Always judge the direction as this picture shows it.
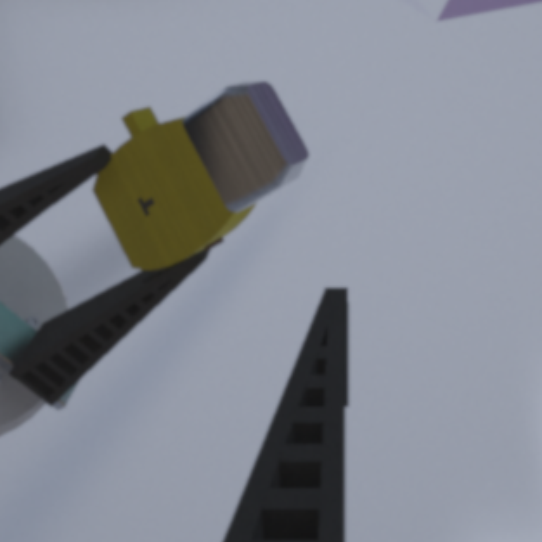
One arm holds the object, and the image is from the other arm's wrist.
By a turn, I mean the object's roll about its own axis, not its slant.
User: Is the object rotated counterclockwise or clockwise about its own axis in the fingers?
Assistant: clockwise
